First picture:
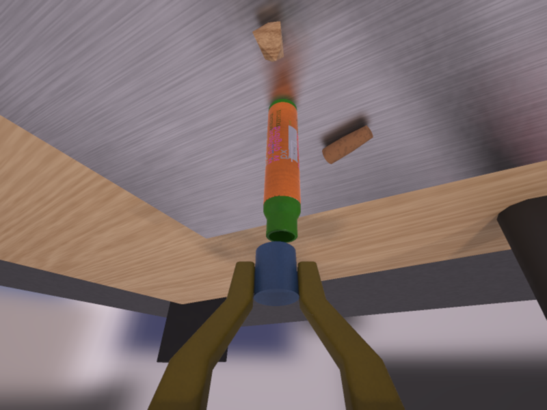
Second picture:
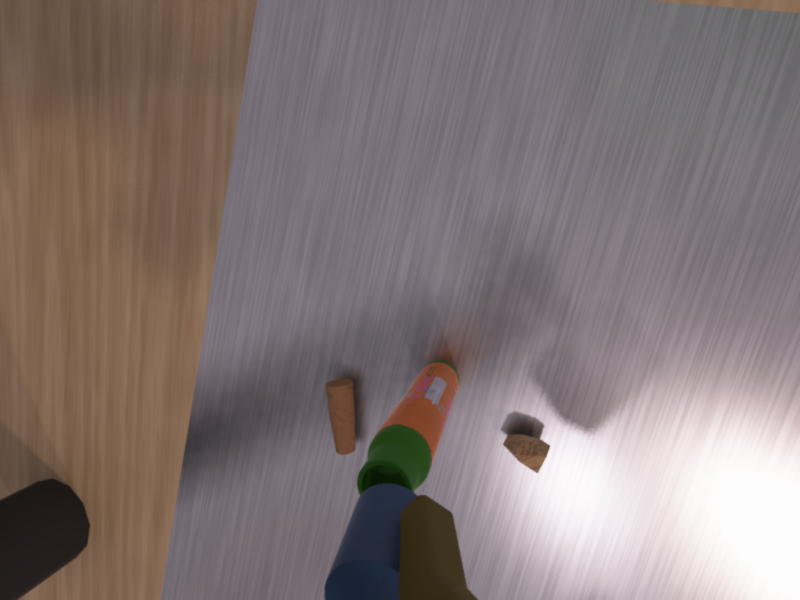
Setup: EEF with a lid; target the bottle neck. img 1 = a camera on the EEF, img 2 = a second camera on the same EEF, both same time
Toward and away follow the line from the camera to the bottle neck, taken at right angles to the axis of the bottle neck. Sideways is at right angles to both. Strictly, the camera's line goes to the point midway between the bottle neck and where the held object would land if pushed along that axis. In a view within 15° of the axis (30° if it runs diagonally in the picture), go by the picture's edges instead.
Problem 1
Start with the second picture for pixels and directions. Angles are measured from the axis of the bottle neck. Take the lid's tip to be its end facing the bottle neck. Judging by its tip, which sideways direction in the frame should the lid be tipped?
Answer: Right
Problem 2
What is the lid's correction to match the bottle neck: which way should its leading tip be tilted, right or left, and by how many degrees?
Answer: Right, 7 degrees
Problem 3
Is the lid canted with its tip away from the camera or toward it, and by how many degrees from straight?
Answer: Tip toward the camera, 4°
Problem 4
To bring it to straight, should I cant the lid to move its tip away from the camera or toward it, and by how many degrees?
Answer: Tip away from the camera, 4°
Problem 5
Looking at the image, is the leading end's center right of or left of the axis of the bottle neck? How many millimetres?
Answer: 5.4 mm right
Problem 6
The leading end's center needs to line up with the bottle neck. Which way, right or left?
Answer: Left
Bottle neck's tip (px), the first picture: (281, 236)
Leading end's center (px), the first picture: (275, 251)
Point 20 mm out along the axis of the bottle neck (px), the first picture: (281, 273)
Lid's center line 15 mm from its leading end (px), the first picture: (276, 279)
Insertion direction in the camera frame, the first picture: [0.02, -0.83, 0.56]
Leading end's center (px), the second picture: (392, 516)
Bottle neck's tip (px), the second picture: (383, 488)
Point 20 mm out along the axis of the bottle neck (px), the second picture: (360, 534)
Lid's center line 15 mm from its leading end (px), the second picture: (379, 565)
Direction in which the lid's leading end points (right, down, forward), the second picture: [0.17, -0.20, 0.97]
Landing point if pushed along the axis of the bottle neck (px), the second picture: (402, 493)
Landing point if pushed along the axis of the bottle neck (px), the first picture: (276, 232)
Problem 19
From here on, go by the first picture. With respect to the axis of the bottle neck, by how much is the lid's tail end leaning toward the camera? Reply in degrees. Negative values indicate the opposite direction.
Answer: 8
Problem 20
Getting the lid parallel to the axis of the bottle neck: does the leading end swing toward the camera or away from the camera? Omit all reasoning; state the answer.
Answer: Toward
